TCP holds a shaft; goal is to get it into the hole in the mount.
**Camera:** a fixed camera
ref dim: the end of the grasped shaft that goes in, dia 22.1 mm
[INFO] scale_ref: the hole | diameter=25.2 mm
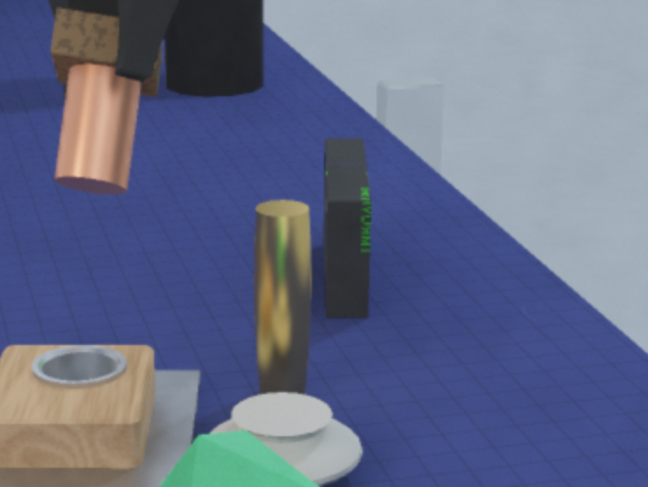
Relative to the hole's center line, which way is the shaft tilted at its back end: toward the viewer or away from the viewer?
away
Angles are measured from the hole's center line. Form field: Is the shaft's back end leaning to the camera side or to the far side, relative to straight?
The back end leans 29° to the far side.
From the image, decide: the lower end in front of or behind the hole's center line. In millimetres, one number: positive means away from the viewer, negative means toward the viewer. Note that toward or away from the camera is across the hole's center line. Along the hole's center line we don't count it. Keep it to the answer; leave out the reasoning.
-19.6
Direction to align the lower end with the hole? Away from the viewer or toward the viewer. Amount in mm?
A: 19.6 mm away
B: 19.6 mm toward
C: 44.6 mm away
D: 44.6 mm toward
A
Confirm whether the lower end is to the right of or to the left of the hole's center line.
right
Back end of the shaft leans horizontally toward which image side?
Right
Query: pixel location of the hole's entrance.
[79, 363]
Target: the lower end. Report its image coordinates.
[90, 185]
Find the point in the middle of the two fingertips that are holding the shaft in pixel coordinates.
[105, 91]
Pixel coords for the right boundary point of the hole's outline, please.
[116, 361]
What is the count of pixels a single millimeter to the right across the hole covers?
3.0
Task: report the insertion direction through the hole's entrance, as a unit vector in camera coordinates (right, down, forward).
[0.00, 0.89, 0.46]
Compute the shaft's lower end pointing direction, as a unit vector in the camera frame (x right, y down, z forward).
[-0.13, 0.99, -0.04]
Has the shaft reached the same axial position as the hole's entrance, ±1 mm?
no
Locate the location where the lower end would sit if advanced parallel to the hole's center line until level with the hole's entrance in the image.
[102, 386]
